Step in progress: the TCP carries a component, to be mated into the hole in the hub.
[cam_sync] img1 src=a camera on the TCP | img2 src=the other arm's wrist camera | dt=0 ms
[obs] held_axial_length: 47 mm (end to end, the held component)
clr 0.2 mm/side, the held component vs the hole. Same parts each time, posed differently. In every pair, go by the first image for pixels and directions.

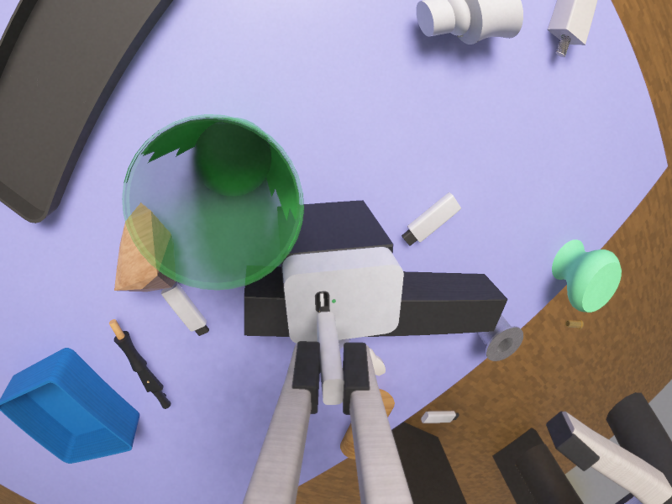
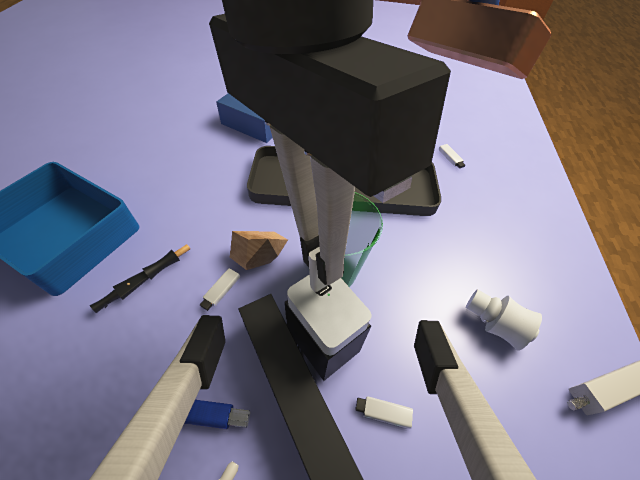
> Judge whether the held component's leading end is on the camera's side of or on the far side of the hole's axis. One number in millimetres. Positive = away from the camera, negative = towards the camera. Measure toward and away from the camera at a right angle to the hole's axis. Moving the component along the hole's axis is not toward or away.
3.6
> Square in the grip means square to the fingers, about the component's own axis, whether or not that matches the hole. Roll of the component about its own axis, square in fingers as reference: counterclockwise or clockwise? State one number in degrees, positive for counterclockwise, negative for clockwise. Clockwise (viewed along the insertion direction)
0
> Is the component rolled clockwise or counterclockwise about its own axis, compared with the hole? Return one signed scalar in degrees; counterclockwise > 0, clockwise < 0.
-2
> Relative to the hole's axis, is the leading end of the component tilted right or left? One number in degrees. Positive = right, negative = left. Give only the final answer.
4

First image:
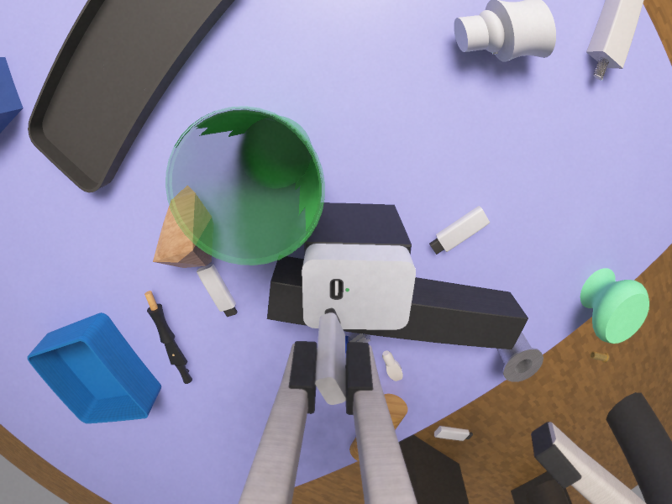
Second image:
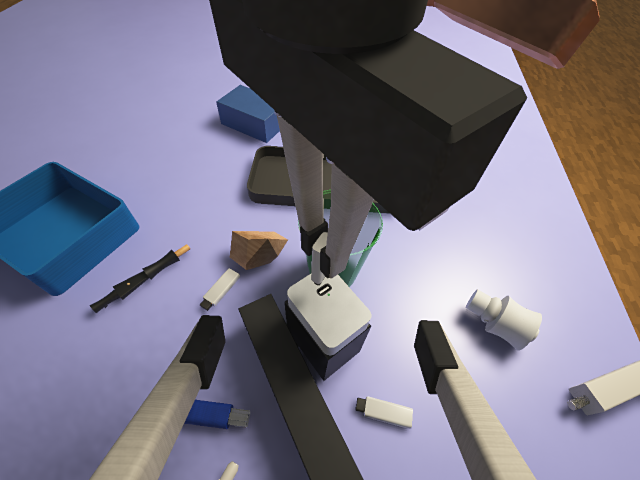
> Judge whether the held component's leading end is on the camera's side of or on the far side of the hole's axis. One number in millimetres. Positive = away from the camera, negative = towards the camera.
3.9
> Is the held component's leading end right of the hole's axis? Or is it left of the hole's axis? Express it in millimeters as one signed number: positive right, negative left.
-1.6
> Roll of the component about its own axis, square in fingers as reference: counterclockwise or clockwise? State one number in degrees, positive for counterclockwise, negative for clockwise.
22
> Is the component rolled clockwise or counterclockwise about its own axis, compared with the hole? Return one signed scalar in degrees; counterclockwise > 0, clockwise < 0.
22
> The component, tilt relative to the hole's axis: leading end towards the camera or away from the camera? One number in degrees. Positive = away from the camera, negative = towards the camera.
0
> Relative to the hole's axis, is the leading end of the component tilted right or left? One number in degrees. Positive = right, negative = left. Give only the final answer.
0

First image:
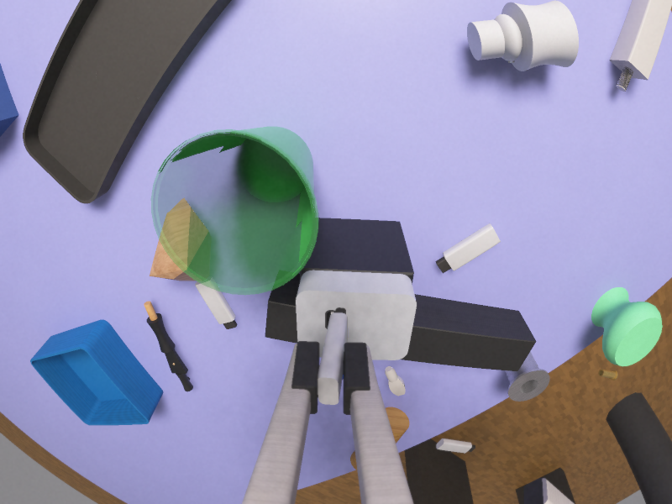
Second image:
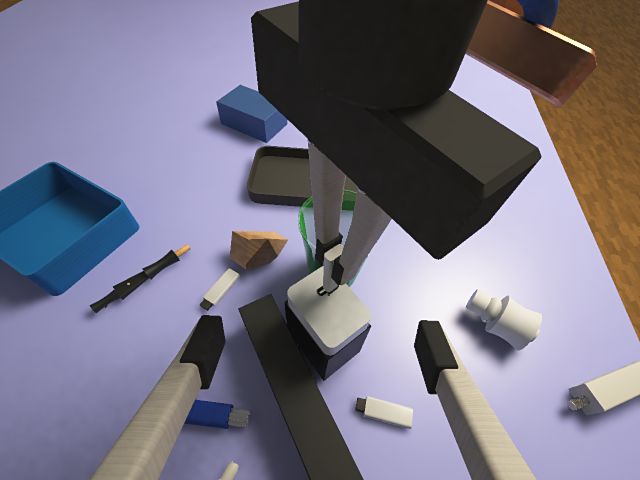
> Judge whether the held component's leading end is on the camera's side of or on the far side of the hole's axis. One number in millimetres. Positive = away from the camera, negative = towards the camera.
-4.6
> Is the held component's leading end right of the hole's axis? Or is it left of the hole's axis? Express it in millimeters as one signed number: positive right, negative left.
4.0
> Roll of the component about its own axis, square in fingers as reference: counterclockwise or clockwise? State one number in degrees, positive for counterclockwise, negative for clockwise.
3
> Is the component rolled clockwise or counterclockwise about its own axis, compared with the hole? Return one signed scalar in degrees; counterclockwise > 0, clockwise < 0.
3
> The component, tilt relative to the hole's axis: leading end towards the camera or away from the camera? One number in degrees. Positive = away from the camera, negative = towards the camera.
1
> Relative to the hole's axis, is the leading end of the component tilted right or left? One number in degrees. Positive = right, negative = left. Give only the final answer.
4

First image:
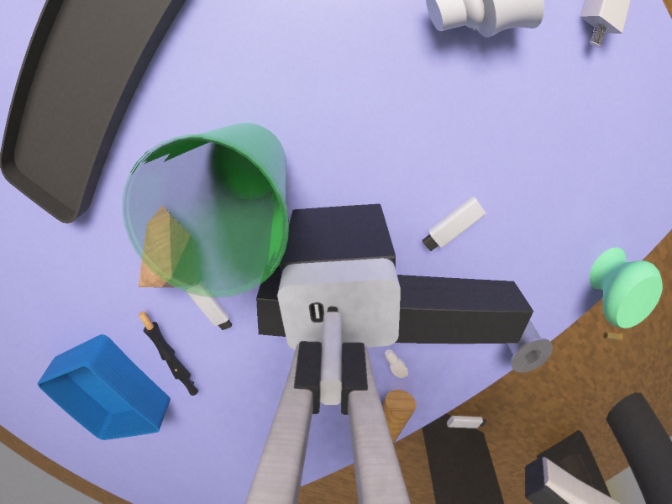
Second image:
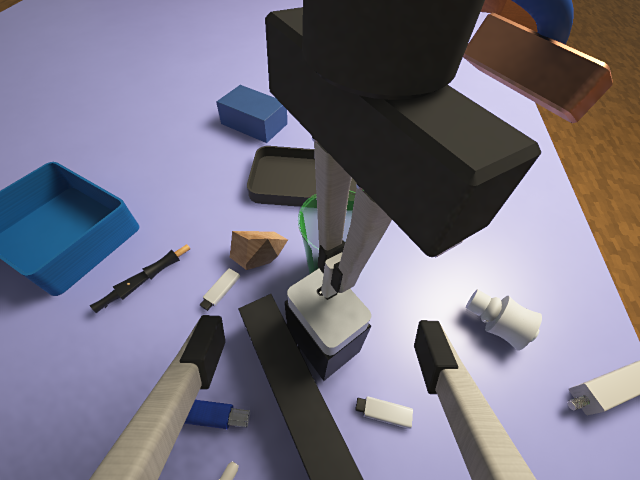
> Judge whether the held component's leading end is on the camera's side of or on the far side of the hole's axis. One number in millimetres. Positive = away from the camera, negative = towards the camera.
-1.2
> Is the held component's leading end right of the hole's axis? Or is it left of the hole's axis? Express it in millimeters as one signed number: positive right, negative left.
7.3
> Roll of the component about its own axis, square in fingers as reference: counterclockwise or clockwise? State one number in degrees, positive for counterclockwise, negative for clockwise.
0
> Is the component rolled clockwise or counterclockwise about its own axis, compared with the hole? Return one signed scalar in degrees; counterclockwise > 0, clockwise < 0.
-5
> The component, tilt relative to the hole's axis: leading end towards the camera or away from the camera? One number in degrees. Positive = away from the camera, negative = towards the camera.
2
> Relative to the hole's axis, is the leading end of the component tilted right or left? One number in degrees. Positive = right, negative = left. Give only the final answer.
1
